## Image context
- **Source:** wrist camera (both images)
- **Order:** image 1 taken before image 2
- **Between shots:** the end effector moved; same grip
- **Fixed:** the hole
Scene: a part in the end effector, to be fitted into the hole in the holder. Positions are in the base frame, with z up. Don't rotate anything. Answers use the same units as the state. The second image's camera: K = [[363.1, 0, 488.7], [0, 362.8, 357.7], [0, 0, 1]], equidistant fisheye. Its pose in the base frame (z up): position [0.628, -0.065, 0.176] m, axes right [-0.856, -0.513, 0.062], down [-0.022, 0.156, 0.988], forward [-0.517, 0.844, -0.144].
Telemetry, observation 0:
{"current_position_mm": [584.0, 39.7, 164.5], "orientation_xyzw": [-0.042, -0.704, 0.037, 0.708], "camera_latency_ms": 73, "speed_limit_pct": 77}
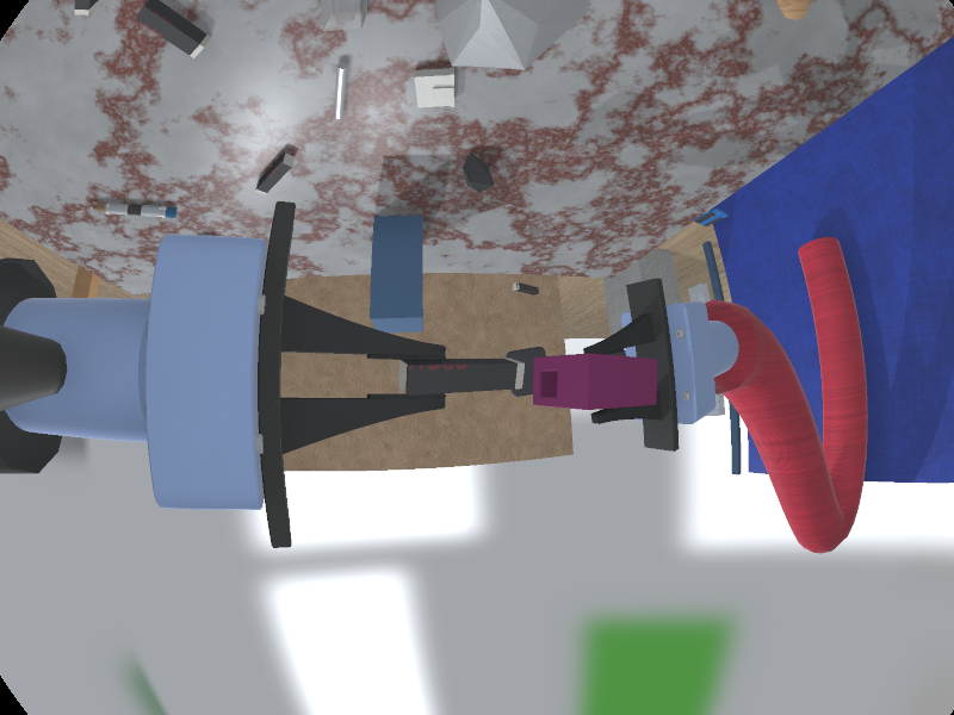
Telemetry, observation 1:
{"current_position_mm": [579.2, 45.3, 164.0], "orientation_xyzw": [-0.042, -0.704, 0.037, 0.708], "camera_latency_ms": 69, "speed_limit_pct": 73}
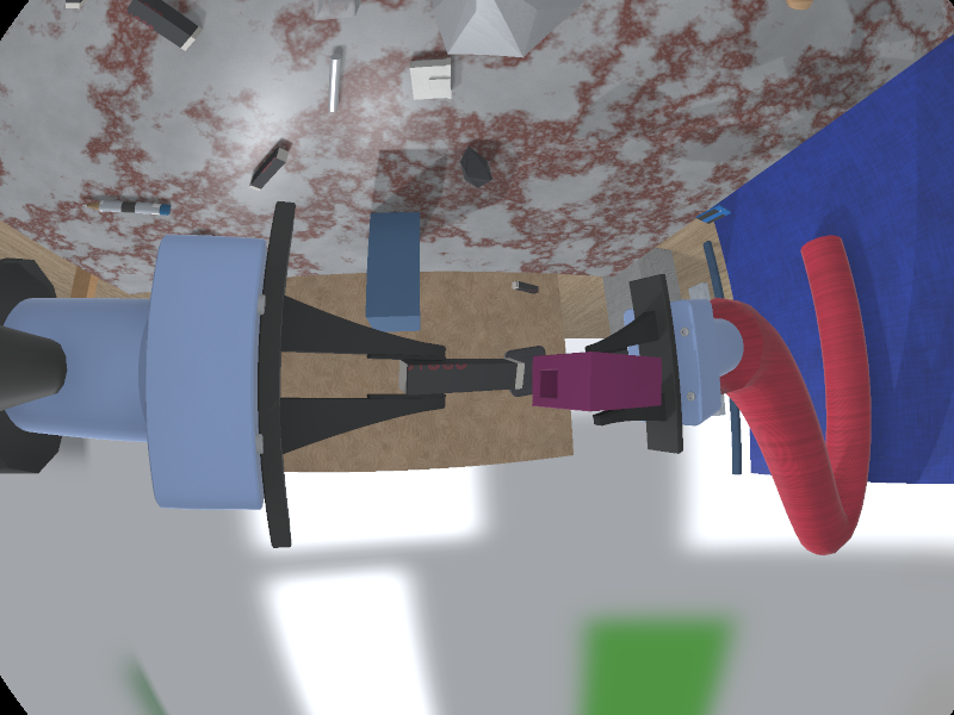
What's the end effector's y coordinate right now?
45.3 mm

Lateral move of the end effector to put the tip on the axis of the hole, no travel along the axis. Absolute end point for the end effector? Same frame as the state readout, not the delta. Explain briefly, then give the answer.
Now at [579.2, 45.3, 164.0]
Move by [0.1, 1.7, 3.8]
x: 579.2 + 0.1 = 579.3
y: 45.3 + 1.7 = 47.0
z: 164.0 + 3.8 = 167.8
Final answer: [579.3, 47.0, 167.8]
